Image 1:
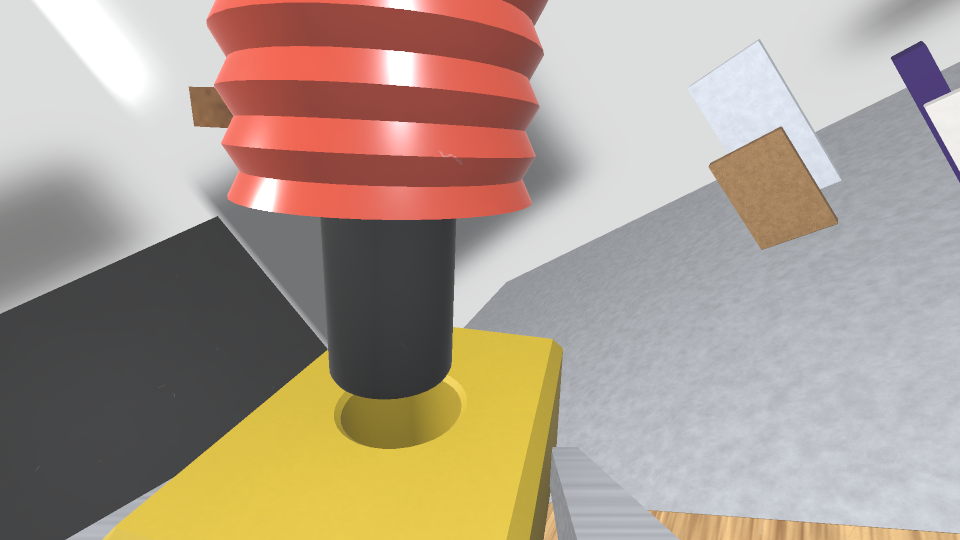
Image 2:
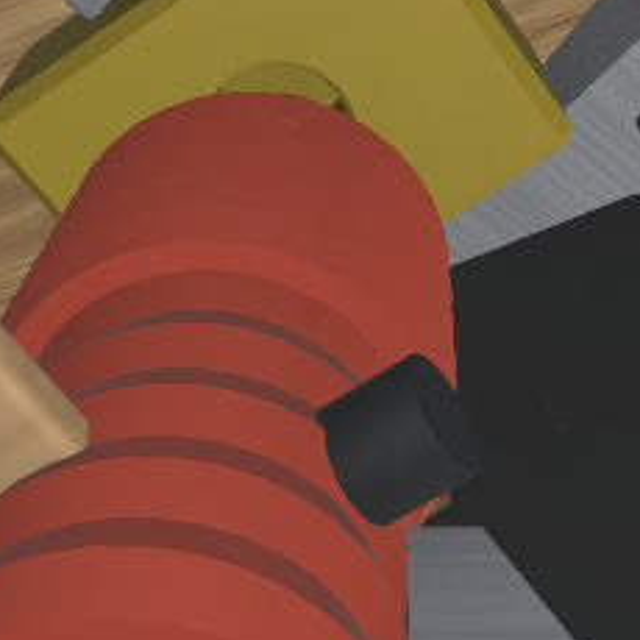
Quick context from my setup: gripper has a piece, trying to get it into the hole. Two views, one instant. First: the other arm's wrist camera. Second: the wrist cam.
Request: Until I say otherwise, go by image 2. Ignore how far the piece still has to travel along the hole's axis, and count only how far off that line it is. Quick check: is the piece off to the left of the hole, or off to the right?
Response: It's off to the right.
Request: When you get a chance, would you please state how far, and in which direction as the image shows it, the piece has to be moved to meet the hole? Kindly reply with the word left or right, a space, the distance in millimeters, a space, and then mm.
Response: left 1.1 mm
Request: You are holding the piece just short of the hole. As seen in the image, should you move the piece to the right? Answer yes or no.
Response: No
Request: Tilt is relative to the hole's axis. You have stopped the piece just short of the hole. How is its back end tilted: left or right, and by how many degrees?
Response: Left, 3.5°
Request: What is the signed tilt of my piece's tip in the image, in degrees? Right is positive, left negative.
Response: 3.5°
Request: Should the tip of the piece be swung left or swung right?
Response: It should be swung left.
